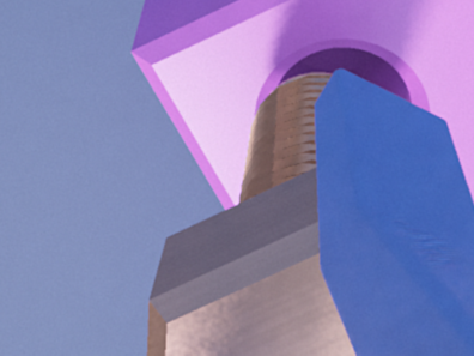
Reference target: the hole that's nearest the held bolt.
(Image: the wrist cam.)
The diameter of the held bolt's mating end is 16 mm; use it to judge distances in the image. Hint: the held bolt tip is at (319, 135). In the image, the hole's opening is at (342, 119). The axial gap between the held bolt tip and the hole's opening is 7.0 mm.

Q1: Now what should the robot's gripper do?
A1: Tilt the held bolt's rear end 7° farther from the camera, pivoting on its tip. Move the held bolt 2.8 mm right and 1.8 mm farther from the camera. Then push it straight in.
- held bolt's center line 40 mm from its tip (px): (313, 301)
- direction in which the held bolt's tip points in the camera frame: [0.03, -0.19, 0.98]
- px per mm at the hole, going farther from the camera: 7.5
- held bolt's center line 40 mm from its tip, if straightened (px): (325, 354)
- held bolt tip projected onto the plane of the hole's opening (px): (318, 107)
